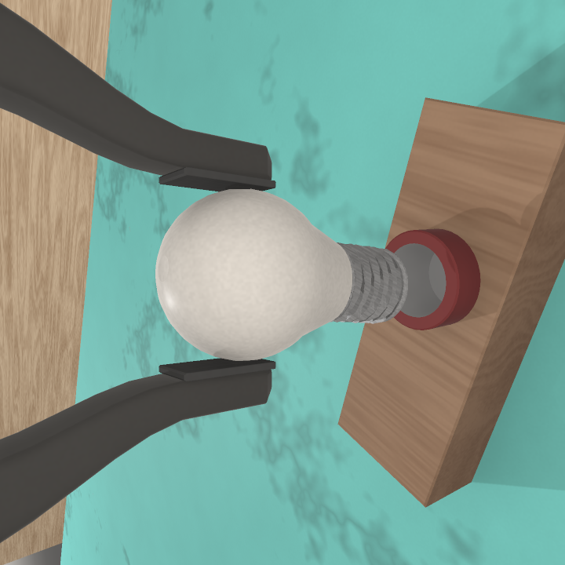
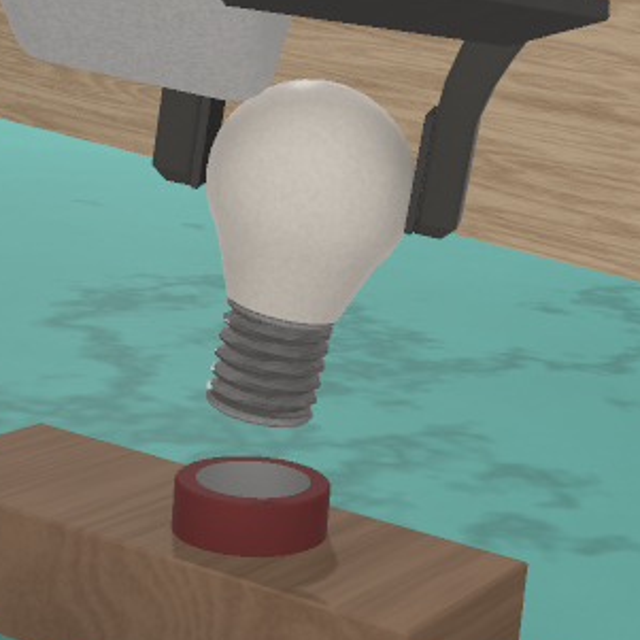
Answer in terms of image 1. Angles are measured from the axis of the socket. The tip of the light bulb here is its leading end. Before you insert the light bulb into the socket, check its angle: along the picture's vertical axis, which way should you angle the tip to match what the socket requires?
Up
